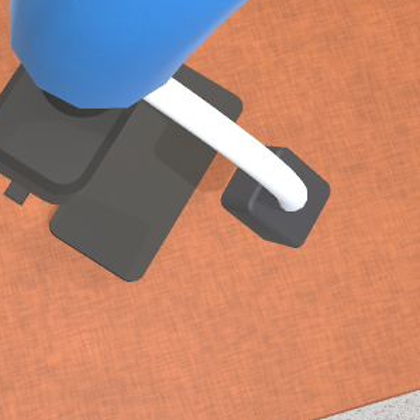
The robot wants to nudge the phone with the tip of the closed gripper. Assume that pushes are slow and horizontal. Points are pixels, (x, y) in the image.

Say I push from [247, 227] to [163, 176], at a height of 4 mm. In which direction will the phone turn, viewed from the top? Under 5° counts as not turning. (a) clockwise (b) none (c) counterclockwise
b
